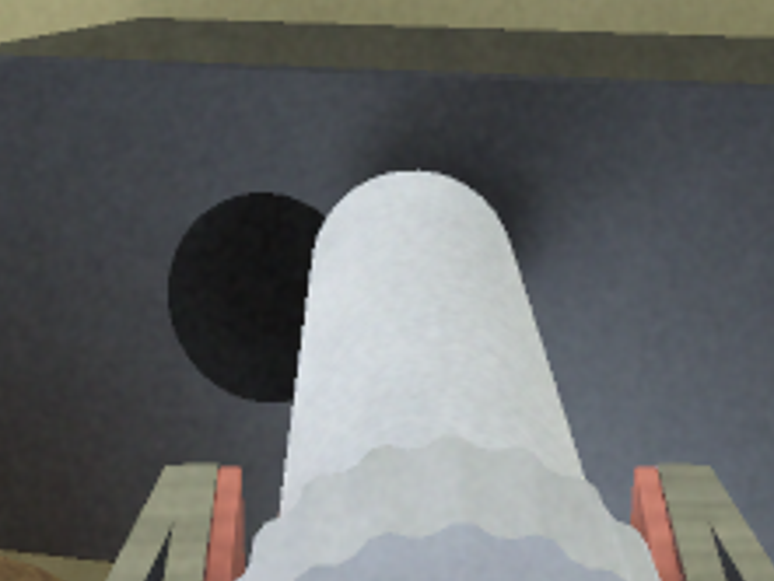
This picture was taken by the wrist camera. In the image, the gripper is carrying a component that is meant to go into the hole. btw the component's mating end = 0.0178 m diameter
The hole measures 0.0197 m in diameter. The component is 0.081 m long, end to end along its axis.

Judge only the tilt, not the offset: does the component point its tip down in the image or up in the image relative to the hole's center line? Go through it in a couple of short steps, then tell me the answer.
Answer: Tip at [412, 268]
50 mm back along its center line: [432, 492]
If it were straight, that would be at [229, 440]
The difference has a component of 43.4 px down in the image
At about 16.94 px/mm, that's 43.4 / 16.94 = 2.6 mm
Its rear end leans asin(2.6 / 50) = 3° that way, so its tip points up in the image
So: up

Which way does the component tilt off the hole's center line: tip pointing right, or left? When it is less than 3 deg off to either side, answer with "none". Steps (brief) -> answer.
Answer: Tip at [412, 268]
50 mm back along its center line: [432, 492]
If it were straight, that would be at [229, 440]
The difference has a component of 196.9 px right
At about 16.11 px/mm, that's 196.9 / 16.11 = 12.2 mm
Its rear end leans asin(12.2 / 50) = 14° that way, so its tip points left
So: left

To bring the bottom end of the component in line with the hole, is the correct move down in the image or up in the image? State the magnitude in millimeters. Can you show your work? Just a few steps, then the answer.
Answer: Tip at [412, 268], hole at [265, 297]
Gap along the axis ≈ 7.0 mm
Pushed straight in, it lands at [429, 252]
Its miss has a component of 53.7 px up in the image
Scale that way ≈ 10.82 px/mm
Offset = 53.7 / 10.82 = 5.0 mm
So: down, 5.0 mm
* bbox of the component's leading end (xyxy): [322, 178, 502, 358]
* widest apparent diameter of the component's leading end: 181 px
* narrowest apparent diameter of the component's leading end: 179 px
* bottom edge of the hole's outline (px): [265, 403]
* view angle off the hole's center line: 22 deg
